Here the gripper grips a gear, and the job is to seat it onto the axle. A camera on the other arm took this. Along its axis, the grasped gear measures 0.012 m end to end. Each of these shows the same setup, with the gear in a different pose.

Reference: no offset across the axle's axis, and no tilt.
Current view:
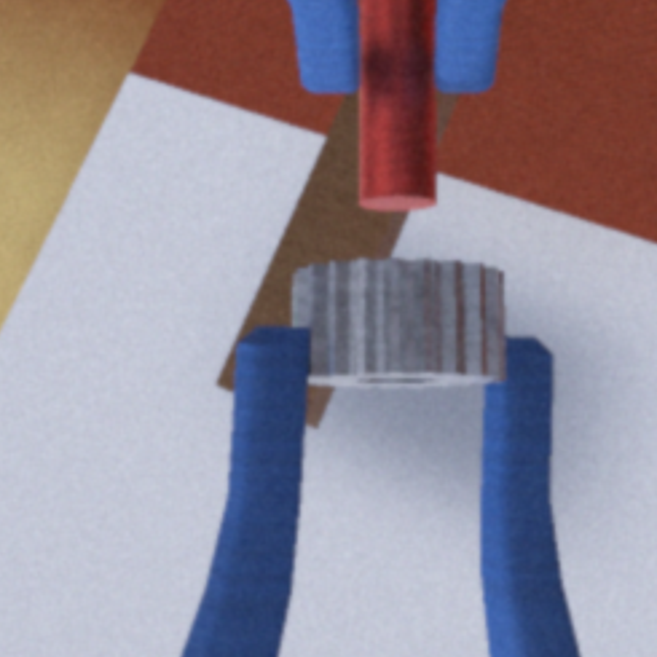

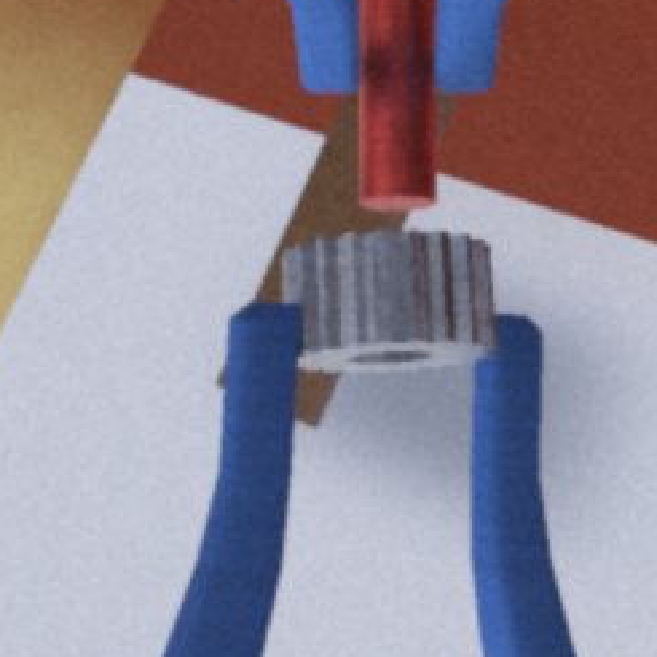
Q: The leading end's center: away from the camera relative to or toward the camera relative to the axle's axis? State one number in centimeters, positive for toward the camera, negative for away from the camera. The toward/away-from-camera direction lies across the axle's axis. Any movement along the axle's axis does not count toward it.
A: -0.12
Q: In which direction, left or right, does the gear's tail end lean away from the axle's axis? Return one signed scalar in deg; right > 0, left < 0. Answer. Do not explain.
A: 2.6
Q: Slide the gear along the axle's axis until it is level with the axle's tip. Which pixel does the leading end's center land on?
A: (386, 205)
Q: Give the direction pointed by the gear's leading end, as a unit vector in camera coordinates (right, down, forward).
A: [-0.06, -0.94, 0.33]

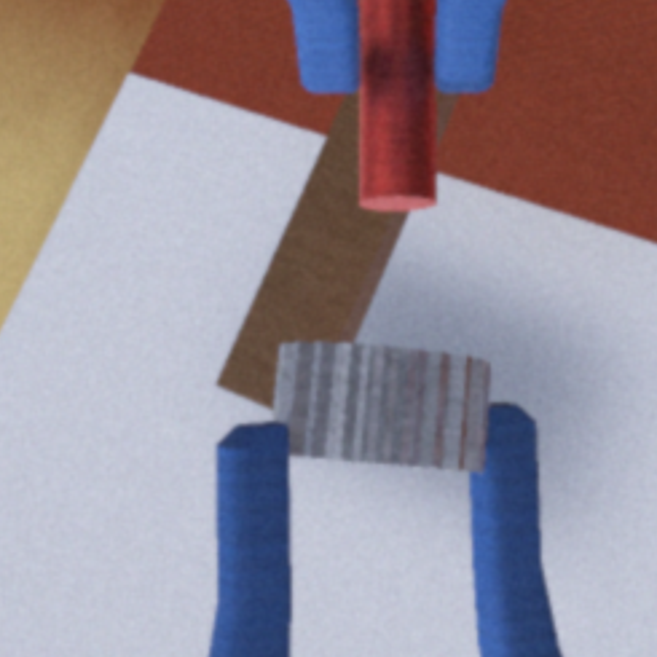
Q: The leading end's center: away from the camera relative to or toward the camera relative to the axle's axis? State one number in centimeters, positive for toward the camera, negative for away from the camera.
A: -0.13
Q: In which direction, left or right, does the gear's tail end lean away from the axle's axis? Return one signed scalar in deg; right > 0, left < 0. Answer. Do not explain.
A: -5.1
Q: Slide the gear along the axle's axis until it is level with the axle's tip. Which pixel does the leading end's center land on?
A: (385, 205)
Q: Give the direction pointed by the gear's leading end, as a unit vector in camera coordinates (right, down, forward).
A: [0.08, -0.96, 0.27]

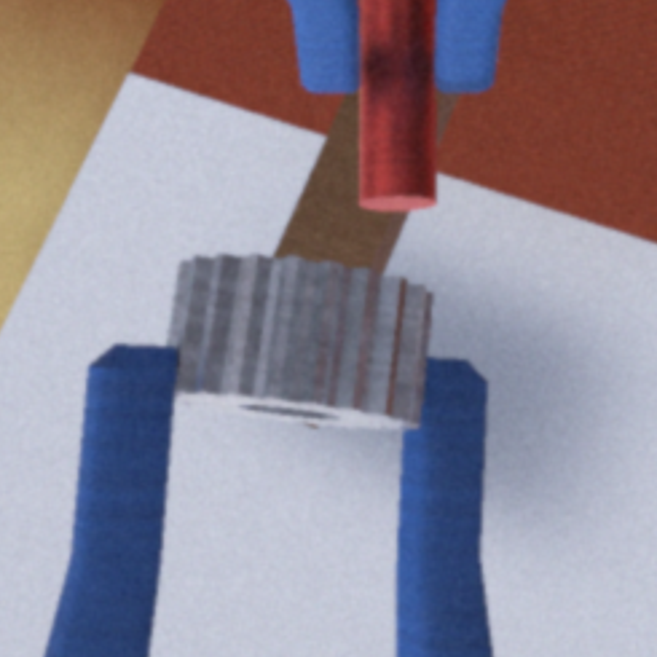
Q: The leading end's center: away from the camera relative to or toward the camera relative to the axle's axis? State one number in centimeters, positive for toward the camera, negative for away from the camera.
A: 2.93
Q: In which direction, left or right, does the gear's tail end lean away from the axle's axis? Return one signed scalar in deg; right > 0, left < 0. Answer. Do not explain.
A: -6.8
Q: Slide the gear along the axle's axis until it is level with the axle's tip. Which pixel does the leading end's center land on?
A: (308, 147)
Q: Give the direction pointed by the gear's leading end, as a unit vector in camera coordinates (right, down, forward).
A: [0.11, -0.94, 0.32]

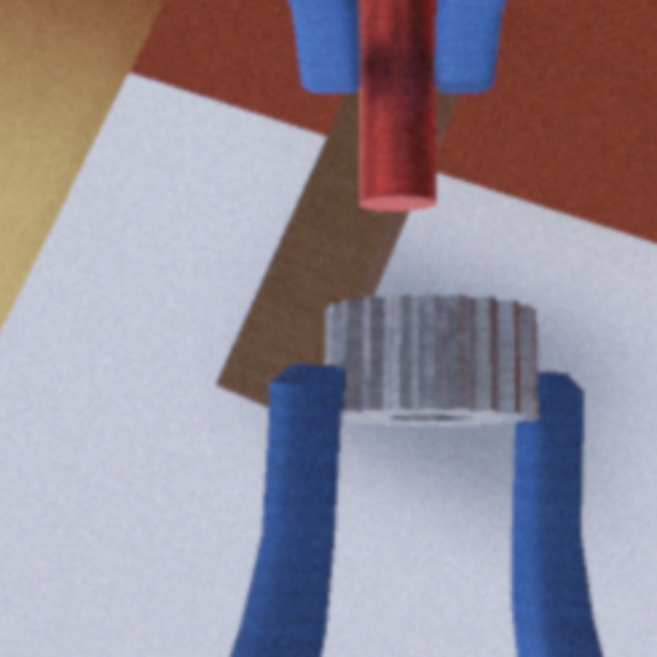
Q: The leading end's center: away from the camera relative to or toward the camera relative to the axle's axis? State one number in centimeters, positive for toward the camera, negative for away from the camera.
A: -0.15
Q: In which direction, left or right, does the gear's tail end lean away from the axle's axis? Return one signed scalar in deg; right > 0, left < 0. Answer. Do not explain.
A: -0.8
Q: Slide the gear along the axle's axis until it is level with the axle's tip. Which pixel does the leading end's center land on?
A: (430, 205)
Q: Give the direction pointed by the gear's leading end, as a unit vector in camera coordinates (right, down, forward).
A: [0.00, -0.95, 0.31]

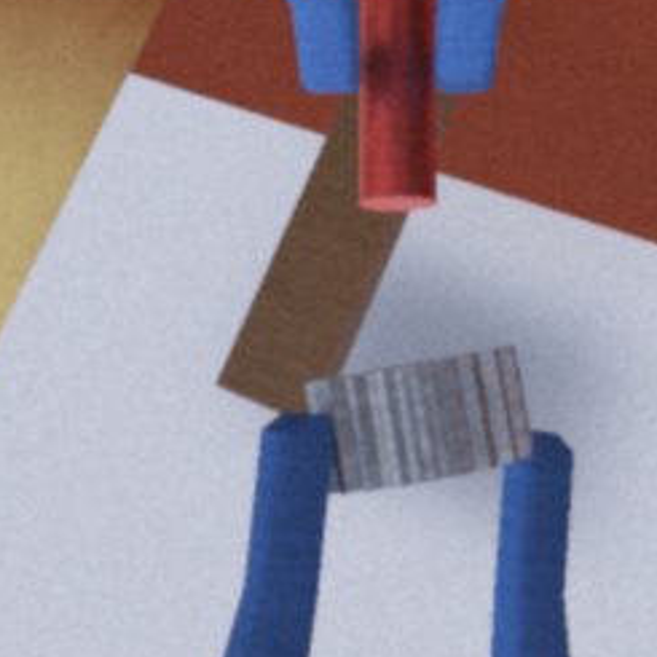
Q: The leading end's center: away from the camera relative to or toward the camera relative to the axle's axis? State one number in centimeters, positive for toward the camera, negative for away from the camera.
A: -0.15
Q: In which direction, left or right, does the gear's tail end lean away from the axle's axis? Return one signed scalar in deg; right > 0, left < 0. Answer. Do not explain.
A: 9.7
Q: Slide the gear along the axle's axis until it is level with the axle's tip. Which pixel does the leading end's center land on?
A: (409, 206)
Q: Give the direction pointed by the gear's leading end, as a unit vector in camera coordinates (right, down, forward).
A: [-0.18, -0.97, 0.19]

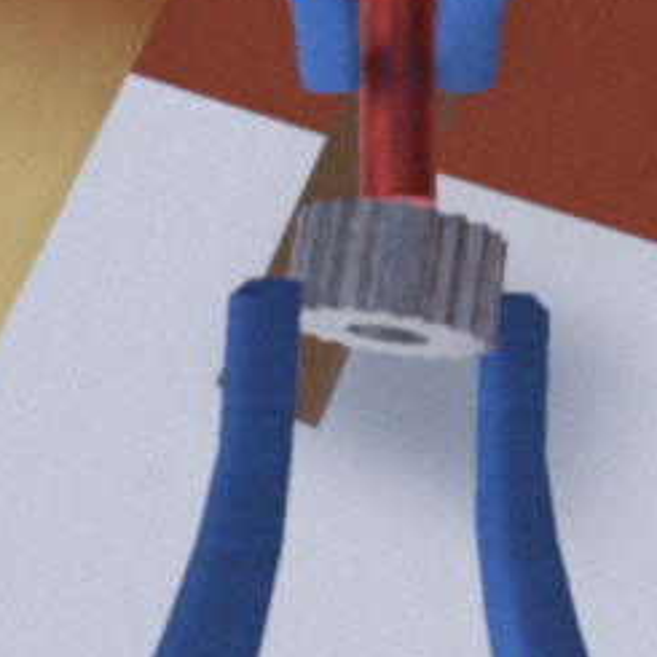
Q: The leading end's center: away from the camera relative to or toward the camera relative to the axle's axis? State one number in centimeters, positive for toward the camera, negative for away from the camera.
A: 0.21
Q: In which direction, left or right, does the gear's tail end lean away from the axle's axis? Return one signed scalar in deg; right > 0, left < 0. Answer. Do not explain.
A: -8.9
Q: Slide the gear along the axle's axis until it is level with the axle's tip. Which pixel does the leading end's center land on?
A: (403, 200)
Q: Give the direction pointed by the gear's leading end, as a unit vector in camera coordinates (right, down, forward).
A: [0.14, -0.92, 0.36]

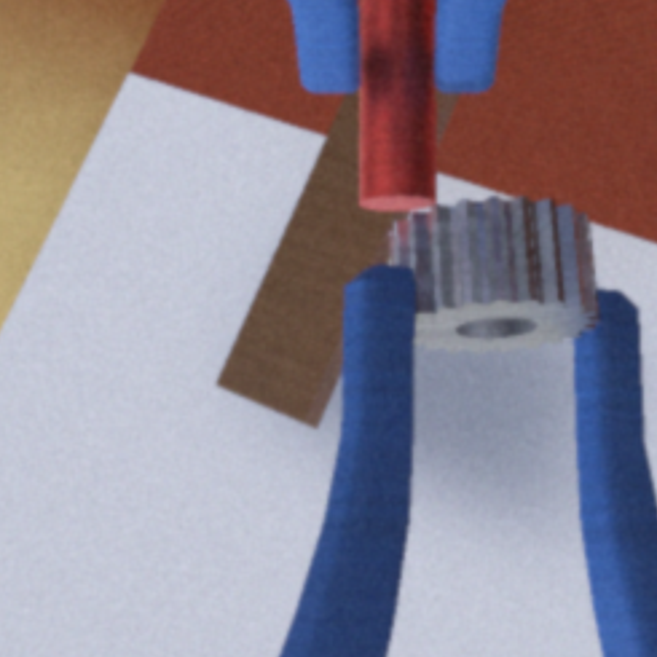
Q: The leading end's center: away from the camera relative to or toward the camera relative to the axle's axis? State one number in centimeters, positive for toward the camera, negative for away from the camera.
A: -0.67
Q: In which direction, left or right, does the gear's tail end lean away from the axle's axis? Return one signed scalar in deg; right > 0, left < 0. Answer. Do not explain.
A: 2.4
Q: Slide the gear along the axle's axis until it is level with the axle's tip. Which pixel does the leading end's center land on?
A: (489, 213)
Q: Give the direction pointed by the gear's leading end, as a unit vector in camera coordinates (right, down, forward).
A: [-0.05, -0.91, 0.42]
